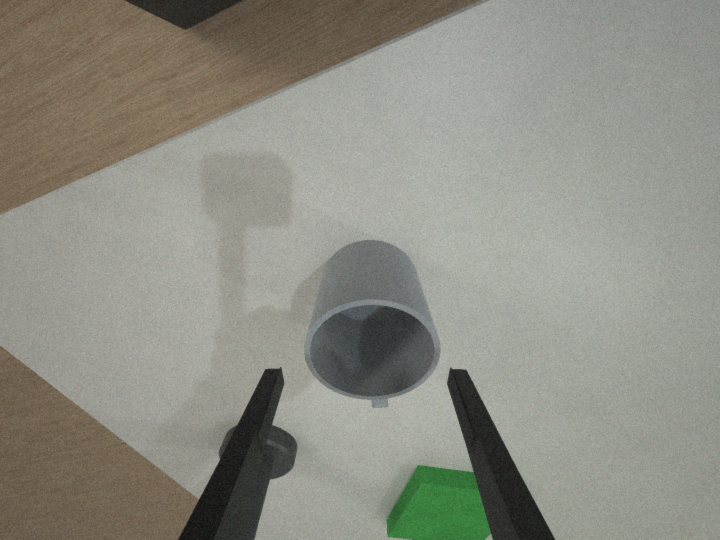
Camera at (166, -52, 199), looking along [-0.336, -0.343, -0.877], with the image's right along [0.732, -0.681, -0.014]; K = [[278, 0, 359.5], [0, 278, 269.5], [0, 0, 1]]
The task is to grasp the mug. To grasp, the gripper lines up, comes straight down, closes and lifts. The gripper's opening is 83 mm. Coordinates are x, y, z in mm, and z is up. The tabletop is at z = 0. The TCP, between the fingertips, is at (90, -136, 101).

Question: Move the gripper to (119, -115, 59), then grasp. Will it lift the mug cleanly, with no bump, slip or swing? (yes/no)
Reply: no

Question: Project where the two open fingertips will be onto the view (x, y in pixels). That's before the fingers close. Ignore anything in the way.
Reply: (306, 273) and (451, 272)

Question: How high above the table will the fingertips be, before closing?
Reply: 59 mm
